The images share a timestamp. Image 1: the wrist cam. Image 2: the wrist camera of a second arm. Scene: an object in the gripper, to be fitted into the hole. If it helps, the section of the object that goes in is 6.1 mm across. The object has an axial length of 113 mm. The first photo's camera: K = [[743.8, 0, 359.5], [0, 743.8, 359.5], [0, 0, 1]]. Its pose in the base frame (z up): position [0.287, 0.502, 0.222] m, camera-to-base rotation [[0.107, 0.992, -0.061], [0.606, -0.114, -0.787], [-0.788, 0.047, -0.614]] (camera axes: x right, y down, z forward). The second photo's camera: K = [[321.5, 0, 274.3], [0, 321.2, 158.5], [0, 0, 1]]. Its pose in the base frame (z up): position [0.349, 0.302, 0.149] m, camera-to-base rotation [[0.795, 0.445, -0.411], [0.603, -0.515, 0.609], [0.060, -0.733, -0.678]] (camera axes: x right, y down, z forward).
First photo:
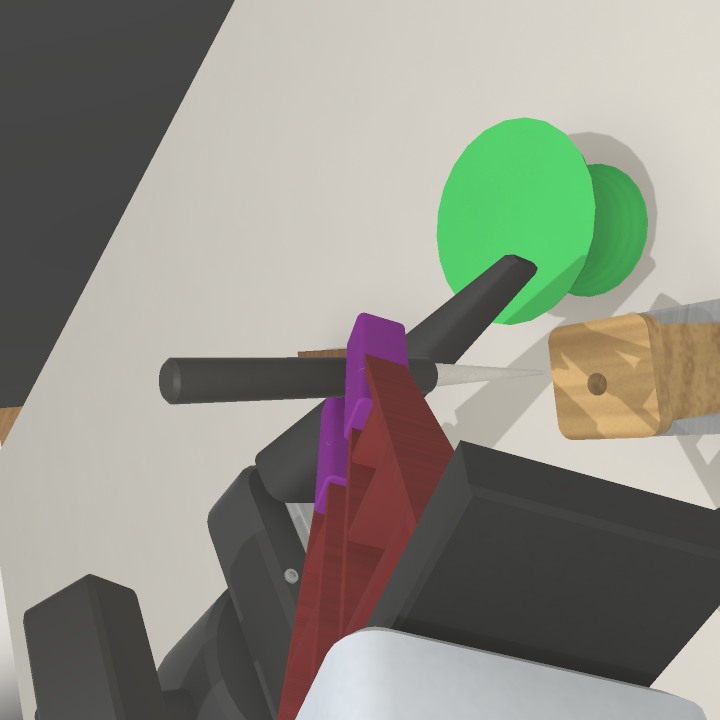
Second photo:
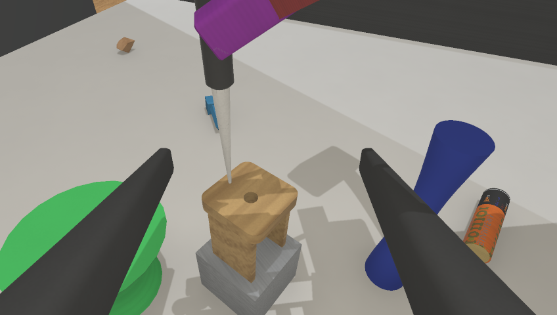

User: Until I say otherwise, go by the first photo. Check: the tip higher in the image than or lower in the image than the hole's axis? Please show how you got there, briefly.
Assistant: Tip at (545, 372), hole at (597, 384)
Gap along the axis ≈ 12.8 mm
Pushed straight in, it lands at (572, 369)
Its miss has a component of 16.7 px up in the image
Scale that way ≈ 3.44 px/mm
Offset = 16.7 / 3.44 = 4.9 mm
So: higher
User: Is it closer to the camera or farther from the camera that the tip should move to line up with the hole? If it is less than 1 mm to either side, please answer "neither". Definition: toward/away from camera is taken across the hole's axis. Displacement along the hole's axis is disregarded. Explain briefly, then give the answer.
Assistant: The first photo: tip at (545, 372), hole at (597, 384)
The second photo: tip at (229, 182), hole at (250, 197)
Let g be the gap along the axis, d the offset away from the first photo's camera, and s the offset downward in the first photo
s ≈ -4.9 mm
In the first photo it looks 13.6 mm out along the axis: 0.57 g + 0.82 d + 0.02 s = 13.6
In the second photo it looks 6.2 mm out along the axis: 0.65 g - 0.58 d - 0.49 s = 6.2
Solving: g = 12.8 mm, d = 7.8 mm
So: closer
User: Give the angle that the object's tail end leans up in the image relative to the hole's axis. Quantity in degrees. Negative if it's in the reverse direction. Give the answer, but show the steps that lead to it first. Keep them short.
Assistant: Tip at (545, 372)
50 mm back along its center line: (413, 375)
If it were straight, that would be at (414, 384)
The difference has a component of 8.9 px up in the image
At about 4.1 px/mm, that's 8.9 / 4.1 = 2.2 mm
Its tail end leans asin(2.2 / 50) = 3° that way, so its tip points down in the image
So: 3
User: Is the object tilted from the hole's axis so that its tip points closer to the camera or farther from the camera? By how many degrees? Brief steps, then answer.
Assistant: Tip at (545, 372)
50 mm back along its center line: (413, 375)
If it were straight, that would be at (414, 384)
The difference has a component of 0.7 px farther from the camera
At about 2.74 px/mm, that's 0.7 / 2.74 = 0.3 mm
Its tail end leans asin(0.3 / 50) = 0° that way
So: 0°
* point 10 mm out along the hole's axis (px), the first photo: (575, 386)
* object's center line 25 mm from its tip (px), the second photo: (225, 134)
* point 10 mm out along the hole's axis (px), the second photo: (251, 182)
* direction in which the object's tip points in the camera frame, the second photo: [-0.02, 0.75, 0.66]
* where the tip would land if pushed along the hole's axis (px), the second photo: (231, 202)
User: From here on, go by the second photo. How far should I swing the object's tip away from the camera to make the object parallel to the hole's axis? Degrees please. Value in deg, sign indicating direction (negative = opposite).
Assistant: 1
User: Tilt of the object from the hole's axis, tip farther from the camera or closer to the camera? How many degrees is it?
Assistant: 1° closer
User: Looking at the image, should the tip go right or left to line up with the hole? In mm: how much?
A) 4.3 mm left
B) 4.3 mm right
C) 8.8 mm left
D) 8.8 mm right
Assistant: D
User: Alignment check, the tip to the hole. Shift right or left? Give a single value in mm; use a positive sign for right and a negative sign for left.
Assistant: 8.8
